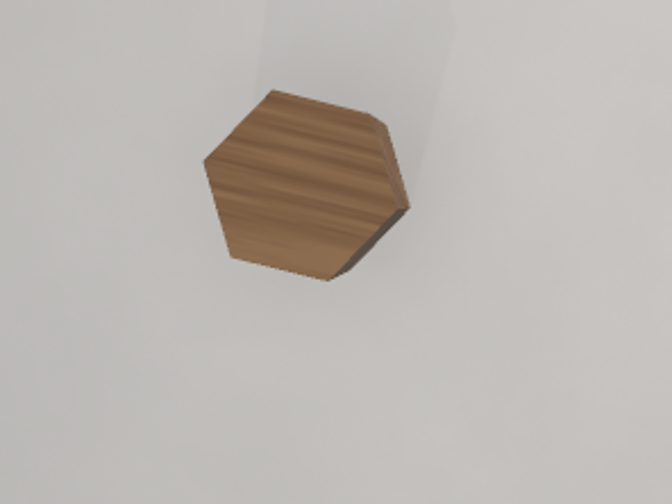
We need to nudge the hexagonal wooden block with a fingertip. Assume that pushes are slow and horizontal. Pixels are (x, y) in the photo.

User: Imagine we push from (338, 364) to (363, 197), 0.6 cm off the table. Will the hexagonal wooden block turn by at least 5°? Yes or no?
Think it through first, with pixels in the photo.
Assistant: In the photo, it goes mostly up.
The center of mass is at (314, 186). Projected to the push's height, it's at (323, 186).
The push's line passes right of the center of mass.
Pushing up, right of the center of mass, turns it counterclockwise.
Answer: Yes
